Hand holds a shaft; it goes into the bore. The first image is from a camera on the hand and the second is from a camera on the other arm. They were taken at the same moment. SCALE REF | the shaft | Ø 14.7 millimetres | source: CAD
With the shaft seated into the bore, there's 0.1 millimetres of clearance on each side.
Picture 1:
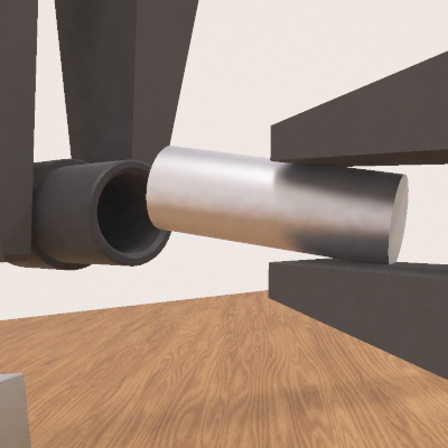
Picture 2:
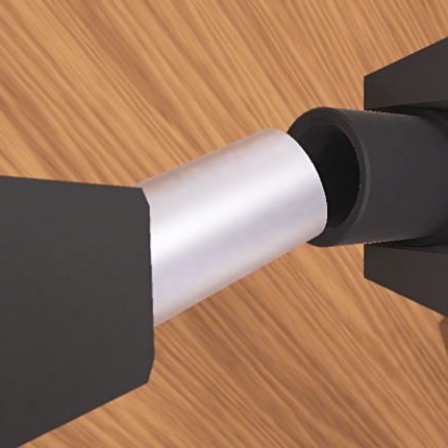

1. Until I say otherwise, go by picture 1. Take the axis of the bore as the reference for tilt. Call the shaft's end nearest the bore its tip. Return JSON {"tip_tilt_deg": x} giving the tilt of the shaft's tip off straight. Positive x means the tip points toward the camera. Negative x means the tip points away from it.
{"tip_tilt_deg": 23}
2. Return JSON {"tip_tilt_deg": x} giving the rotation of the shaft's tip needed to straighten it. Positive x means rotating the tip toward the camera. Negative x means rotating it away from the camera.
{"tip_tilt_deg": -23}
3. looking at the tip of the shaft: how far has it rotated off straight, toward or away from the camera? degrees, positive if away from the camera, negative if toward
-23°
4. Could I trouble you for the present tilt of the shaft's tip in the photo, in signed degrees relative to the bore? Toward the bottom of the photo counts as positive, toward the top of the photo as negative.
-10°
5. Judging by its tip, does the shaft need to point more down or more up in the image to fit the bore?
down
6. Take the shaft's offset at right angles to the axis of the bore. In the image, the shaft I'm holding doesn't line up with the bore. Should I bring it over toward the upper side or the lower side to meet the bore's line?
lower
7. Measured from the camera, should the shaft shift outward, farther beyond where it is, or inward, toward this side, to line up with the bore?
Inward
